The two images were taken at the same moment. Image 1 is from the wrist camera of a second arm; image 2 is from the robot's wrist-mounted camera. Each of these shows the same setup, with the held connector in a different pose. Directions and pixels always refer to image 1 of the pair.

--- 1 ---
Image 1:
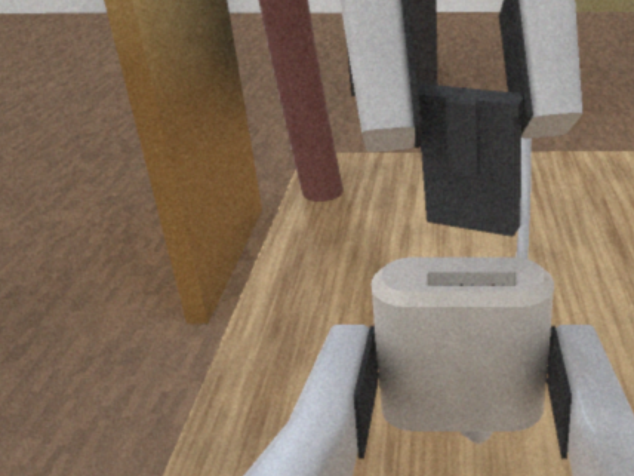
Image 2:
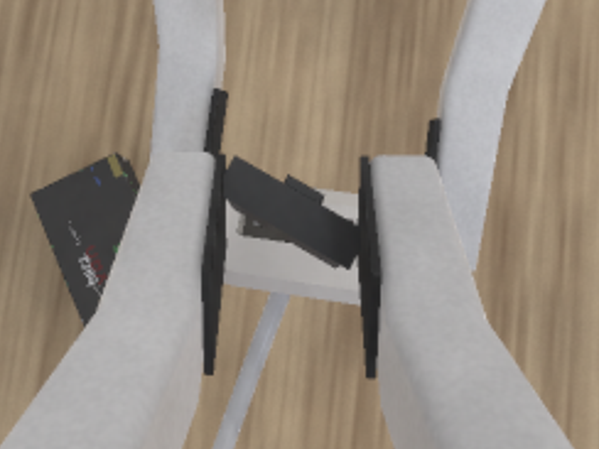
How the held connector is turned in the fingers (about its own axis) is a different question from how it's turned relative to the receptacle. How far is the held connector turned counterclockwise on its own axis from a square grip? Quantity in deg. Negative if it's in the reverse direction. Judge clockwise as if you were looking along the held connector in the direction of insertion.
-29
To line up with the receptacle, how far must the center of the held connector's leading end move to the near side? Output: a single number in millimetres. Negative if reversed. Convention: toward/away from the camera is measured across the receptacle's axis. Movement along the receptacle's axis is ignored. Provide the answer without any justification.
0
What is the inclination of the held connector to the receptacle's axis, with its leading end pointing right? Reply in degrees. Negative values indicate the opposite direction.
+2
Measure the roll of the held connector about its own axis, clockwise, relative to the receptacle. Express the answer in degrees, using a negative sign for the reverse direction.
+21
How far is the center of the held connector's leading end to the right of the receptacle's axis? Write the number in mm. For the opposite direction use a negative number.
0
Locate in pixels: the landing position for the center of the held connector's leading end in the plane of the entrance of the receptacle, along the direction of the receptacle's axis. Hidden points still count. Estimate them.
(472, 278)
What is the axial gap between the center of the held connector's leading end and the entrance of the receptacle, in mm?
12

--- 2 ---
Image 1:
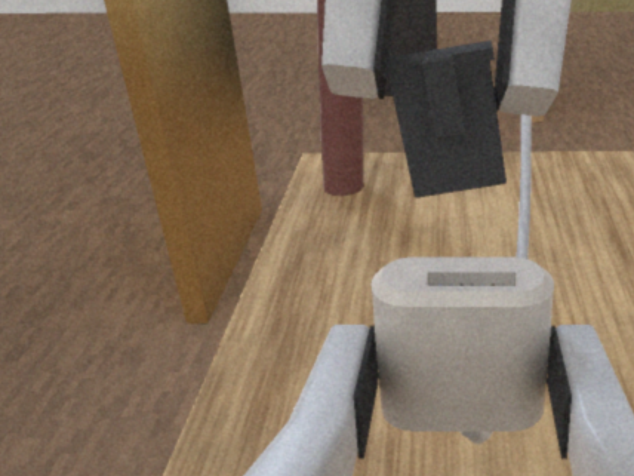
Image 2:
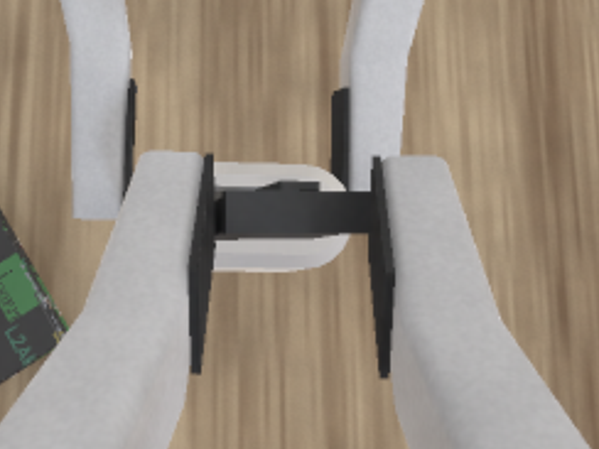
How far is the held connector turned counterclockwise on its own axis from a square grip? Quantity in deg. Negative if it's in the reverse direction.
+2
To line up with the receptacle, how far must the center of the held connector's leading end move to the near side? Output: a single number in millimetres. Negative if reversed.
+4
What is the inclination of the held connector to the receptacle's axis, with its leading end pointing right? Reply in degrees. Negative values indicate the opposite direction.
+9
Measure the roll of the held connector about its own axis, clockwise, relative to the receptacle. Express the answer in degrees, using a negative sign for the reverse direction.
-2
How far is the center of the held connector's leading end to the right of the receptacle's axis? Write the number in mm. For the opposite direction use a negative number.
-2
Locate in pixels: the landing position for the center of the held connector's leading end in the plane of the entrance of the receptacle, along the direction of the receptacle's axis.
(460, 266)
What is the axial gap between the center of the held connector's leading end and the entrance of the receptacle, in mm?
17

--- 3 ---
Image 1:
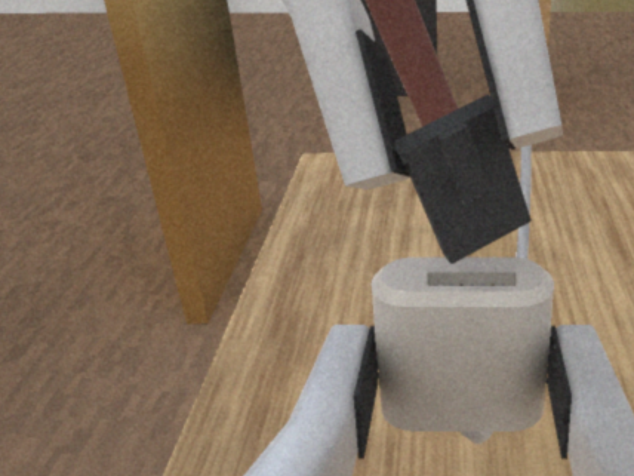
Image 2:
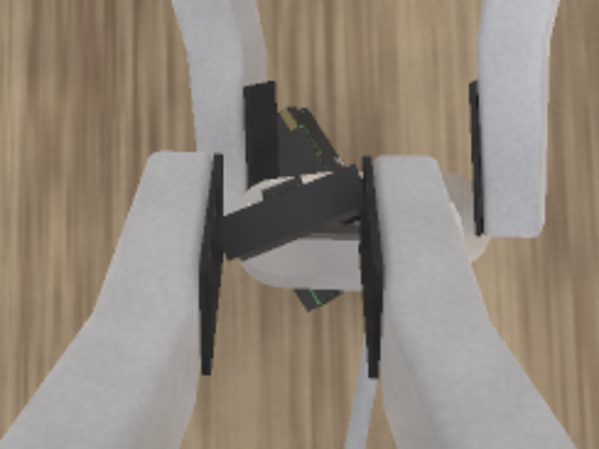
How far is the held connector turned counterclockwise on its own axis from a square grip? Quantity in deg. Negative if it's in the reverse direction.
+23
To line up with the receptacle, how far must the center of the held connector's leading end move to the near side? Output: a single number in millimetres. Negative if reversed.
0
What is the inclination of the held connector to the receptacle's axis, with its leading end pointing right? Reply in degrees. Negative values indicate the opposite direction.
+17
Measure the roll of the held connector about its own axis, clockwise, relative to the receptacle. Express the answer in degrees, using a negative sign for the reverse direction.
-23
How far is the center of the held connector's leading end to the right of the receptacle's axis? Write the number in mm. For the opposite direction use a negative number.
+3
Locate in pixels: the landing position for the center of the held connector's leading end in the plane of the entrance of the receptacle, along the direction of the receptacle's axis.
(486, 280)
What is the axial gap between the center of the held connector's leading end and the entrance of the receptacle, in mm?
9
